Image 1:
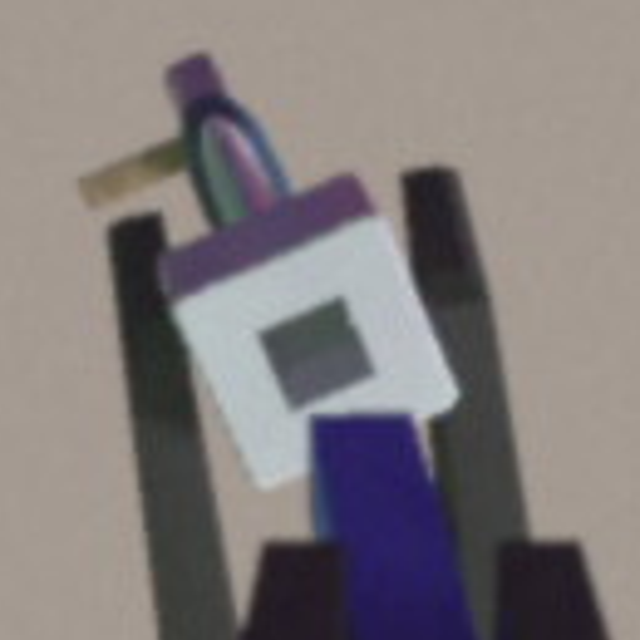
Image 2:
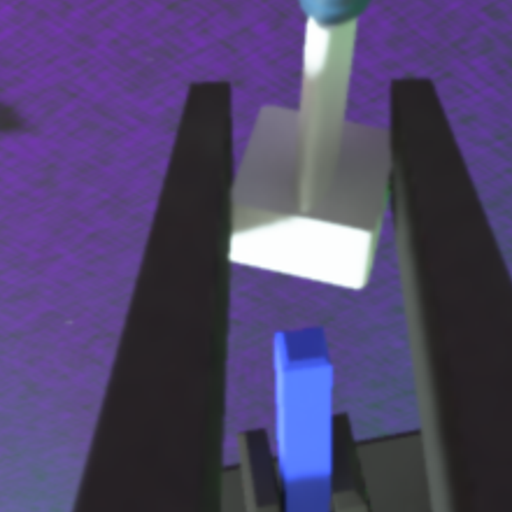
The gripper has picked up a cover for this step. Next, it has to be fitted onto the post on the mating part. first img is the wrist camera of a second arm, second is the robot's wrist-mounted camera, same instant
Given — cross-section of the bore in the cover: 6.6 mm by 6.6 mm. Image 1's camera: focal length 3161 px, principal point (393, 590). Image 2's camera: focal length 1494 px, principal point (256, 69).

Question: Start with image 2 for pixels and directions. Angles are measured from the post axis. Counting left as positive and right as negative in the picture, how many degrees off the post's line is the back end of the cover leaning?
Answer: -5°

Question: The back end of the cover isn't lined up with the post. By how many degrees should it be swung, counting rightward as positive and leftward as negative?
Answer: -5°

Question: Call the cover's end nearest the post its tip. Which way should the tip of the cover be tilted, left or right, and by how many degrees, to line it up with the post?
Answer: Right, 5 degrees

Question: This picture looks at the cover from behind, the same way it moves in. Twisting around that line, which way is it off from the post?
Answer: Clockwise.

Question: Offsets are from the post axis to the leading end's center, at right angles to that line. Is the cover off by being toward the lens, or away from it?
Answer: Toward the lens, 5 mm.

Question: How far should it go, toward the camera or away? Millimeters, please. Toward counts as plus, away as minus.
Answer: -5 mm

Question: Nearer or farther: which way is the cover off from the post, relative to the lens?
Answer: Nearer

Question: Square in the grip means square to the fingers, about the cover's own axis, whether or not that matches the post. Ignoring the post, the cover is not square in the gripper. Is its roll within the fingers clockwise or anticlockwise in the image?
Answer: Clockwise

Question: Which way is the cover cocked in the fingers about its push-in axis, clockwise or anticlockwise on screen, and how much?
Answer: clockwise, 14°

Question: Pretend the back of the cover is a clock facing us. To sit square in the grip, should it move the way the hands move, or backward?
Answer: It should move backward, 14°.

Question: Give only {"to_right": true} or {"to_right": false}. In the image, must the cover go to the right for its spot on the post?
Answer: {"to_right": false}
